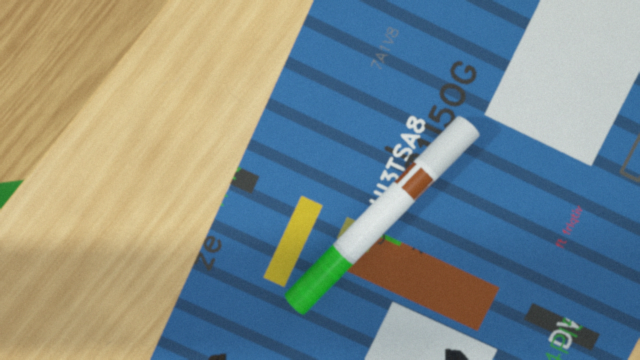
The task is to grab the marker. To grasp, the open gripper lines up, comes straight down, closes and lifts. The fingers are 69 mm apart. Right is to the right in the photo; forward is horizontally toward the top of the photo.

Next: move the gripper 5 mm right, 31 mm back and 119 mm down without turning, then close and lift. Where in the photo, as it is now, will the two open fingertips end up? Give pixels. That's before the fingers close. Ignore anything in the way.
(275, 316) and (394, 313)

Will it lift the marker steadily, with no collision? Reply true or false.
false

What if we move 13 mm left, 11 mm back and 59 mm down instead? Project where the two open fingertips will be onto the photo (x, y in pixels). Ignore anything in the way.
(223, 323) and (378, 320)

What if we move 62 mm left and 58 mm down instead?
(111, 300) and (268, 297)
